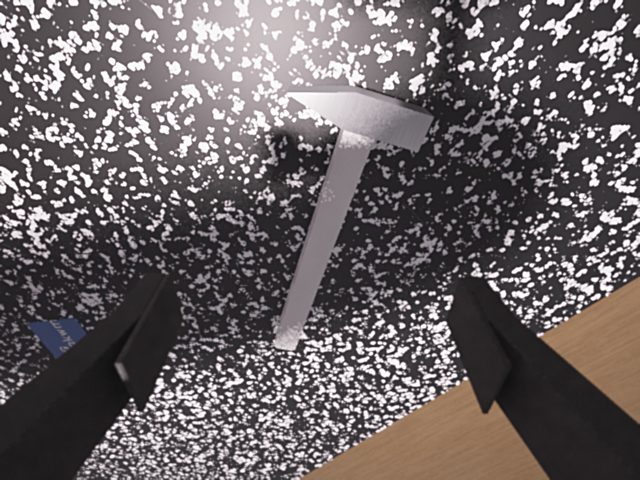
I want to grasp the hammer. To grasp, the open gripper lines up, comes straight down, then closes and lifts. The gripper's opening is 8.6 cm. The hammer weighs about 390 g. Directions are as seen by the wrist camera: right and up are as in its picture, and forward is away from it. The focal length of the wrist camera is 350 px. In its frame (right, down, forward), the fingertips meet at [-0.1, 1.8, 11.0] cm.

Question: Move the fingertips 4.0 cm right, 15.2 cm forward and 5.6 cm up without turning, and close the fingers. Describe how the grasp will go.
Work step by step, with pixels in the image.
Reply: Open fingertips: [314, 188] and [428, 190]
Their height above the table: 1.5 cm
Way in: clear.
The fingers overlap it by 0.3 cm from their tips.
Width at the pads: 2.2 cm
Once gripped, the pads press on it head-on.
Weight: about 390 g
Center of mass: [360, 138], 3.9 cm horizontally from the middle of where it's gripped
The pads can hold that.
Answer: It's held firmly, and lifts cleanly.

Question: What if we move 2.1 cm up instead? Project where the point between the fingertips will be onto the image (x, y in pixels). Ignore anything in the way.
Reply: [315, 232]

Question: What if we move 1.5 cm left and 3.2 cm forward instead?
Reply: [279, 285]

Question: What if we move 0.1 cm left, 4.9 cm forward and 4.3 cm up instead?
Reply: [315, 185]
